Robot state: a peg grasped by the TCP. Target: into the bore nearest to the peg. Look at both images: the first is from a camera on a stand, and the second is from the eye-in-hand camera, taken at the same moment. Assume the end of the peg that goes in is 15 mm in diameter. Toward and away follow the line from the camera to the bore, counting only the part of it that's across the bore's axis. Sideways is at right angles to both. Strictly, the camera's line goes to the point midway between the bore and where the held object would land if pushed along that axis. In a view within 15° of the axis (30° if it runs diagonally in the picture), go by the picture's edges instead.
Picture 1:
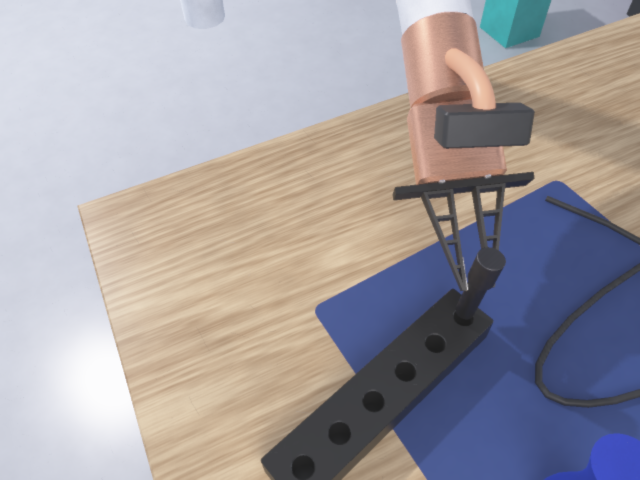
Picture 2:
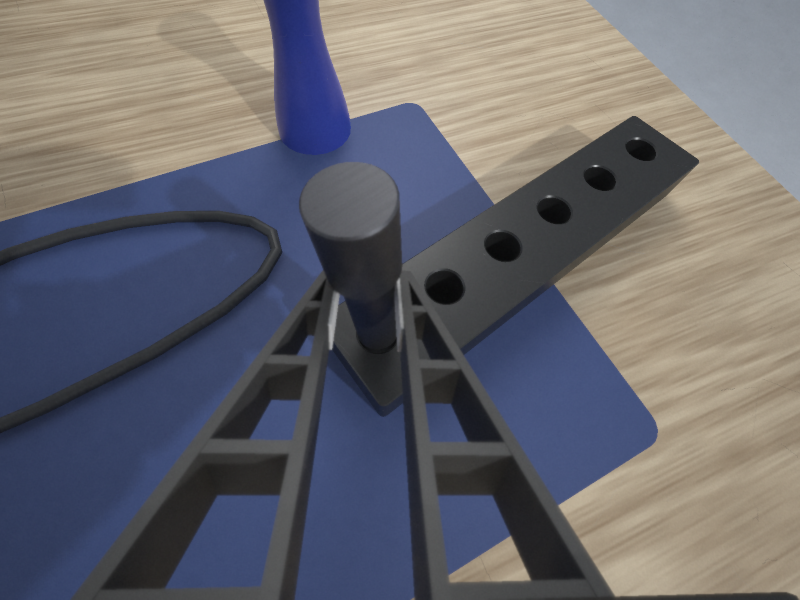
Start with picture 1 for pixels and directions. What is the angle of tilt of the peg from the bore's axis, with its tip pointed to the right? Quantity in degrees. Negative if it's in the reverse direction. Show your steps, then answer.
Tip at [464, 312]
50 mm back along its center line: [482, 277]
If it were straight, that would be at [476, 277]
The difference has a component of 4.8 px to the right
At about 1.45 px/mm, that's 4.8 / 1.45 = 3.3 mm
Its top leans asin(3.3 / 50) = 4° that way, so its tip points to the left
Answer: -4
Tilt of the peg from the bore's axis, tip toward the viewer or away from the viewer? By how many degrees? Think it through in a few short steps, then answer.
If it were straight, the peg would be seen about 32° from end-on
It's seen about 34° from end-on
Its top leans 34 - 32 = 2° away from the viewer, so its tip points toward the viewer
Answer: Toward, 2°
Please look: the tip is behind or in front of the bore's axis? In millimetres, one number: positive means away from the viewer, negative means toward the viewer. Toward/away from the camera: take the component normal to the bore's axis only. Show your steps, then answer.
Picture 1: tip at [464, 312], bore at [463, 316]
Picture 2: tip at [378, 331], bore at [378, 332]
Let g be the gap along the axis, d the offset away from picture 1's camera, and s the offset to the right in picture 1
s ≈ -0.8 mm
In picture 1 it looks 3.6 mm out along the axis: 0.53 g + 0.85 d = 3.6
In picture 2 it looks 0.4 mm out along the axis: 0.35 g - 0.8 d + 0.5 s = 0.4
Solving: g = 4.9 mm, d = 1.2 mm
Answer: +1.2
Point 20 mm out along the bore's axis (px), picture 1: [468, 303]
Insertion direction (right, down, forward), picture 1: [0.03, 0.61, 0.79]
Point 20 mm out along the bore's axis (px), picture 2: [377, 311]
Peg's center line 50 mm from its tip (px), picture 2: [362, 260]
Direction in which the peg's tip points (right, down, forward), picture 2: [0.03, 0.45, 0.89]
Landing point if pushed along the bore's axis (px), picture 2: [378, 336]
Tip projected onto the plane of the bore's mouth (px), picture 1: [463, 315]
